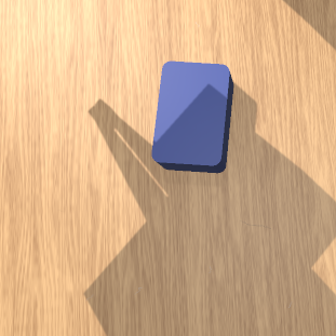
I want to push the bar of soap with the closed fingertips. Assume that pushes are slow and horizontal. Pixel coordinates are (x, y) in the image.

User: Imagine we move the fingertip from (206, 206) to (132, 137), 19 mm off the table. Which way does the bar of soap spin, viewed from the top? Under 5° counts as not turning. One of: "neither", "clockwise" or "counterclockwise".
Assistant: clockwise
